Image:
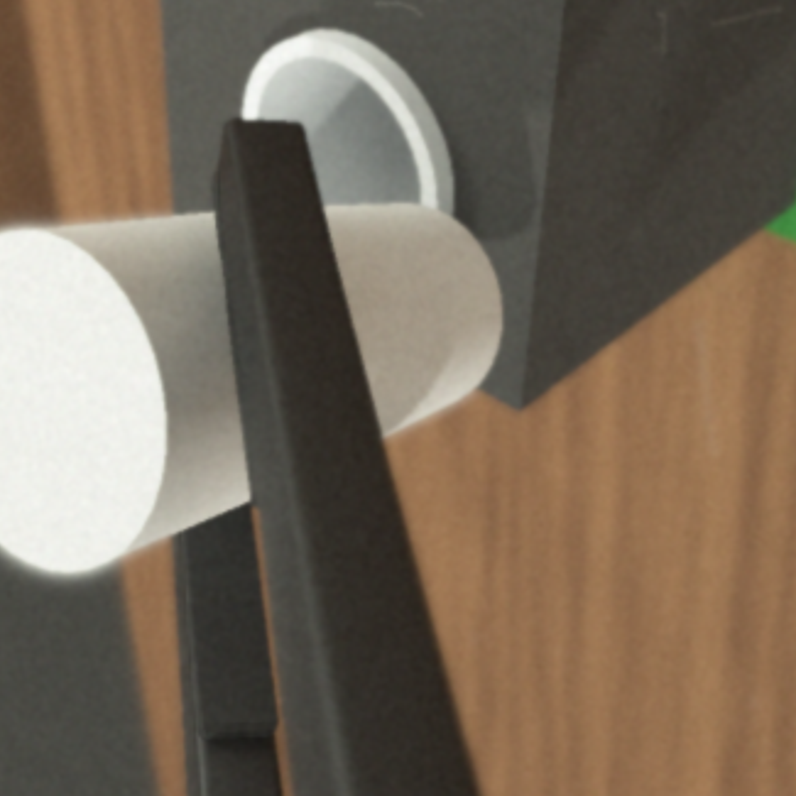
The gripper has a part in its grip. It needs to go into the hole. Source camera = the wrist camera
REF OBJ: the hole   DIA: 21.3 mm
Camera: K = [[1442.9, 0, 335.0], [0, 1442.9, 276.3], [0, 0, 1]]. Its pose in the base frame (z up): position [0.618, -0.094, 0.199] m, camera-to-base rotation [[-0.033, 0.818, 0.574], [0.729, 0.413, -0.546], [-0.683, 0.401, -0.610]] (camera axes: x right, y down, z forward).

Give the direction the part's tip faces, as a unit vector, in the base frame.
[0.34, -0.06, -0.94]
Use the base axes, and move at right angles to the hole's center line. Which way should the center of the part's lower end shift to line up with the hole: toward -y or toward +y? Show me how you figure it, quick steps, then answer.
Move toward the bottom of the picture ≈ -14.4 mm, along [0.70, 0.71, 0.00]
Move further from the camera ≈ 9.5 mm, along [0.71, -0.70, 0.00]
y: -14.4 × 0.71 + 9.5 × -0.7 = -16.9 mm
=> -y
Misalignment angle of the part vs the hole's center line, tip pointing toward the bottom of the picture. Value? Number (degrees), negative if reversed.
+11
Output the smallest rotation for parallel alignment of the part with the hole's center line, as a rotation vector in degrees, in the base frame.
[3, 20, 0]
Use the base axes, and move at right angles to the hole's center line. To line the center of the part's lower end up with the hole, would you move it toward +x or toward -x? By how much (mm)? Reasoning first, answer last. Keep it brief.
Move toward the bottom of the picture ≈ -14.4 mm, along [0.70, 0.71, 0.00]
Move further from the camera ≈ 9.5 mm, along [0.71, -0.70, 0.00]
x: -14.4 × 0.7 + 9.5 × 0.71 = -3.3 mm
=> -x, 3.3 mm
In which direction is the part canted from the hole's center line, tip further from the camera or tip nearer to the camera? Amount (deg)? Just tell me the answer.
Further, 17°
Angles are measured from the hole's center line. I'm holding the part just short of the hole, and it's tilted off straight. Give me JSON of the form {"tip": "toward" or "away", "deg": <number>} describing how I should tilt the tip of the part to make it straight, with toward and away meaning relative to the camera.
{"tip": "toward", "deg": 17}
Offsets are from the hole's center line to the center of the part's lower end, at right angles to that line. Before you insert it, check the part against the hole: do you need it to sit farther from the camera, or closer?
Farther
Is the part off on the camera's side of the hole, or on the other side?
the camera's side
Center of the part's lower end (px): (411, 307)
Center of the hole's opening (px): (335, 165)
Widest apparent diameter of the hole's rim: 227 px
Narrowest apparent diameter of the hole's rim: 144 px
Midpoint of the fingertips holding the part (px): (226, 307)
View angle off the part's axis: 34°
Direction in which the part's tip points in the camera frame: [0.59, -0.12, 0.80]
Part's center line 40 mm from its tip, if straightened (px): (30, 549)
